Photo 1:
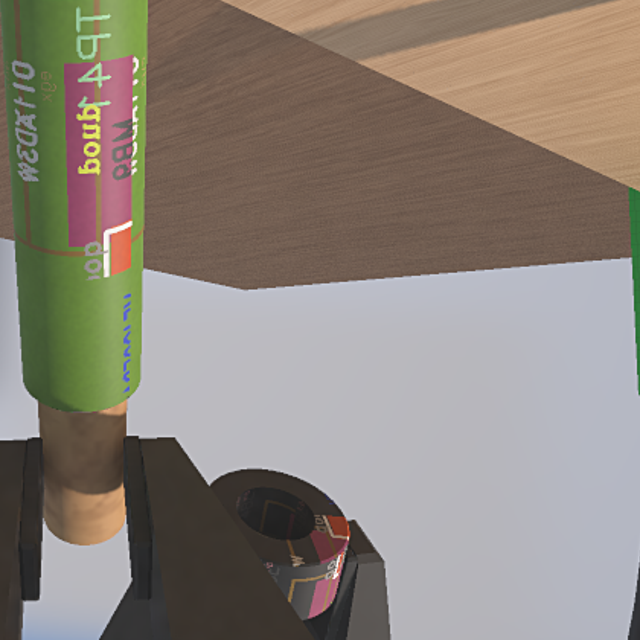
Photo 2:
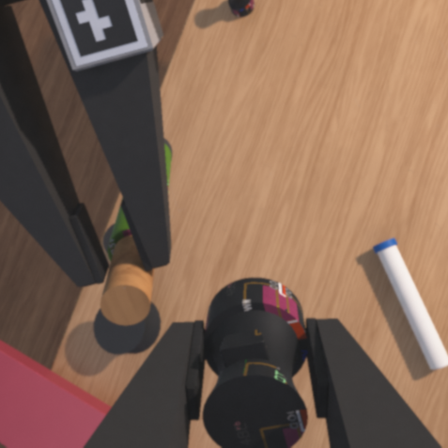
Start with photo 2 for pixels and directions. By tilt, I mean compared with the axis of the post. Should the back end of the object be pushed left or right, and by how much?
Right, 7°

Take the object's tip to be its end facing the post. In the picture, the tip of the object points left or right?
right

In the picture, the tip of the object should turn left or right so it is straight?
left

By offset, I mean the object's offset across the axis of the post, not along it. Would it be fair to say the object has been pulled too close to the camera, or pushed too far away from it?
pulled

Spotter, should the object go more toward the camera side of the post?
No

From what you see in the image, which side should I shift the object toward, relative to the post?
The left

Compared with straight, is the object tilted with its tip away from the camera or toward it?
It's tilted with its tip away from the camera.
